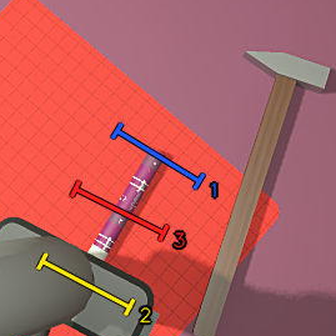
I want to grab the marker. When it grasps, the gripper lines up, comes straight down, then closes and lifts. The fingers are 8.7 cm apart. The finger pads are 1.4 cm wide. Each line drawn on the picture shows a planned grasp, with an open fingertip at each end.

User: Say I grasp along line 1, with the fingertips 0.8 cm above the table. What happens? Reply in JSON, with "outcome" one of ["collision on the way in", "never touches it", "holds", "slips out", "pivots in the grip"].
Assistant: {"outcome": "holds"}
